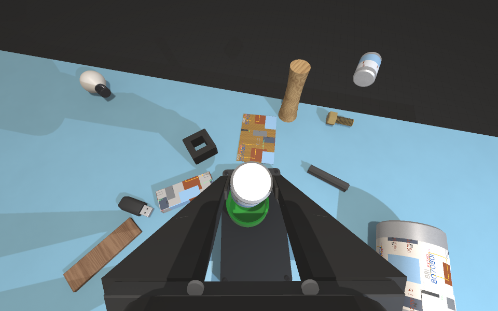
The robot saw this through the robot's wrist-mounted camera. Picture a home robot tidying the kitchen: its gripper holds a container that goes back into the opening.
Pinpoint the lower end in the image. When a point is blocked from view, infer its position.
[247, 190]
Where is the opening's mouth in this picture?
[247, 202]
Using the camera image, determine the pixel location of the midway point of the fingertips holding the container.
[250, 180]
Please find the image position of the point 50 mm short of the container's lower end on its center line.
[251, 182]
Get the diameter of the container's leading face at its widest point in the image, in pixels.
29 px
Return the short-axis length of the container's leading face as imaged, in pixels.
29 px
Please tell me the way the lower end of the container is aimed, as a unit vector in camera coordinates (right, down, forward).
[-0.07, 0.30, 0.95]
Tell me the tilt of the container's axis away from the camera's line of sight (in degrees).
9°
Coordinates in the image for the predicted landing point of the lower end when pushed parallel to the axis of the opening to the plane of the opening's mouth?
[247, 199]
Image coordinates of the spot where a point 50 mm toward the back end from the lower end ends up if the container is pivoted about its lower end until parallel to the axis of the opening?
[247, 171]
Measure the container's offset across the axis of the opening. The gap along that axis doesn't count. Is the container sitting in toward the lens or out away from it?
out
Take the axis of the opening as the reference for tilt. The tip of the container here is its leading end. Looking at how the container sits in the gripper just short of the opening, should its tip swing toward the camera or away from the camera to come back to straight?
Its tip should swing 10° toward the camera.
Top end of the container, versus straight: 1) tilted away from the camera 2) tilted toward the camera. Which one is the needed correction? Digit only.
1
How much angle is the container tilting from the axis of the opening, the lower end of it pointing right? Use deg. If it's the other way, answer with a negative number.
-4
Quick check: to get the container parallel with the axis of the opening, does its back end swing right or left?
left
